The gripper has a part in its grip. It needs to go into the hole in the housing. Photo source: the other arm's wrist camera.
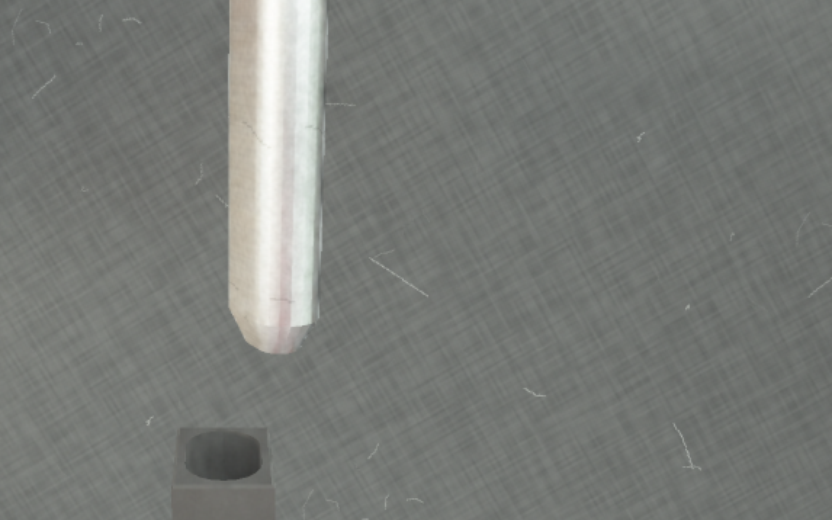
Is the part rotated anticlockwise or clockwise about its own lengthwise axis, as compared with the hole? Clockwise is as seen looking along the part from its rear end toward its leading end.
Anticlockwise
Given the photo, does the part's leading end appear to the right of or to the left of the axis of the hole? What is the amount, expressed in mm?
Right, 5.8 mm
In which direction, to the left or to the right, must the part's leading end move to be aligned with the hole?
Left
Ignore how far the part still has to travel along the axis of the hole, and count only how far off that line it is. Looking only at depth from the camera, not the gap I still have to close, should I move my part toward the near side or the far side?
Toward the far side.
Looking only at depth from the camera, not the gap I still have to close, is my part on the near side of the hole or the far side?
It's on the near side.
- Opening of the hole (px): (223, 454)
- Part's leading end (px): (272, 343)
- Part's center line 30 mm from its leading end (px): (276, 79)
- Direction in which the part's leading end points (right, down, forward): [0.00, 0.95, 0.30]
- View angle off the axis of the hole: 64°
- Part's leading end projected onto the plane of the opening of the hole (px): (270, 461)
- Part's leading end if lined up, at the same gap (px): (223, 338)
